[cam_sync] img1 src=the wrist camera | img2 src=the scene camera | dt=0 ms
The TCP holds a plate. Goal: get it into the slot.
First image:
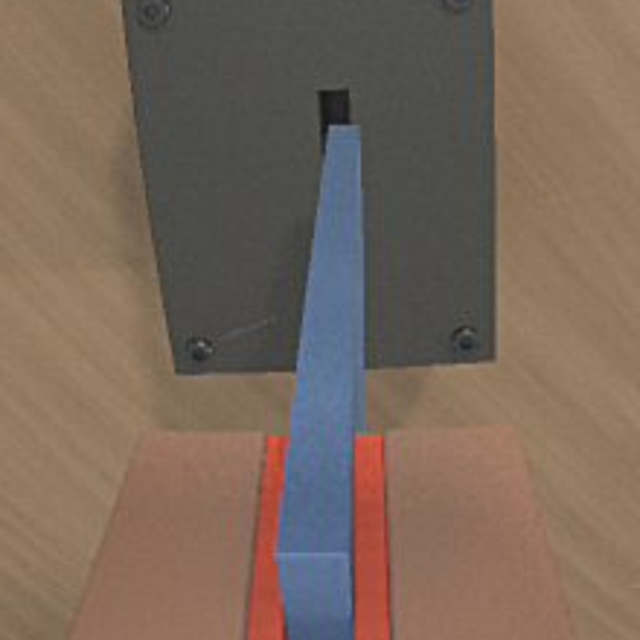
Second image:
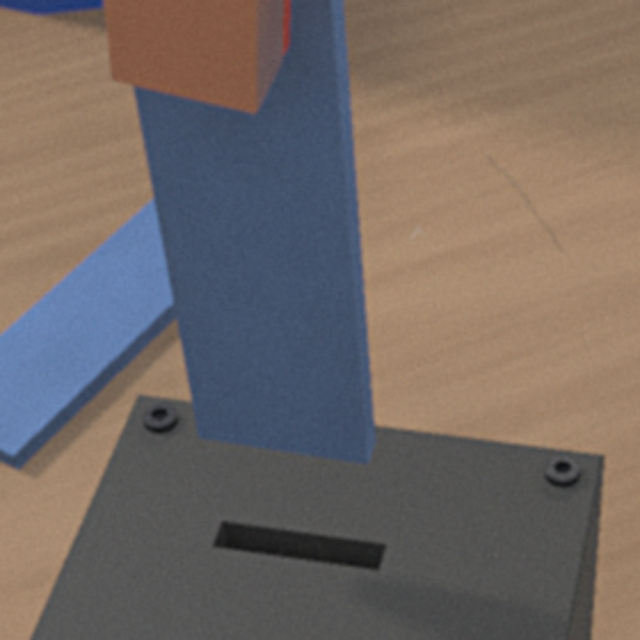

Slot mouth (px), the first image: [338, 162]
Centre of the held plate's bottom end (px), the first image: [347, 203]
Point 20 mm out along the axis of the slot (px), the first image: [333, 210]
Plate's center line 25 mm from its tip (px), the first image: [342, 285]
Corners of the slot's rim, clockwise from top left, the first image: [317, 90], [349, 89], [358, 230], [327, 231]
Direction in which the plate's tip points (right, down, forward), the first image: [-0.04, -0.32, 0.95]
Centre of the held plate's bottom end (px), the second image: [287, 441]
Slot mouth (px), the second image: [299, 545]
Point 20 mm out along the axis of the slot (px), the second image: [286, 447]
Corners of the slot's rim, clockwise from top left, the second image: [221, 520], [387, 544], [379, 570], [211, 547]
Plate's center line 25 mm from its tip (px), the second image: [268, 299]
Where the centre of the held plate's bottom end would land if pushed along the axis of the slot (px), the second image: [299, 534]
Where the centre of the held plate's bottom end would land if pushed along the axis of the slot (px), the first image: [349, 158]
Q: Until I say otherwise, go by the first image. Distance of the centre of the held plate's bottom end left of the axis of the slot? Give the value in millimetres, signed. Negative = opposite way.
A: -1.8
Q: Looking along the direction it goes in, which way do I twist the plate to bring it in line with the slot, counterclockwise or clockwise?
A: Twist it 2° counterclockwise.
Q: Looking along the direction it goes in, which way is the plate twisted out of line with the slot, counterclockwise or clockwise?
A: It's twisted 2° clockwise out of line.
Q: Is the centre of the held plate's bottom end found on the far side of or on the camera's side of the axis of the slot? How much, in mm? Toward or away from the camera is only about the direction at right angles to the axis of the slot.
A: 0.8 mm to the camera's side
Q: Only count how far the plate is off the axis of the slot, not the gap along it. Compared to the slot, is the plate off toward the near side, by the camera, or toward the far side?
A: Toward the near side, 0.8 mm.
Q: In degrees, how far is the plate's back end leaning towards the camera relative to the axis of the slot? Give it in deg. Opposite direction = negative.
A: 0
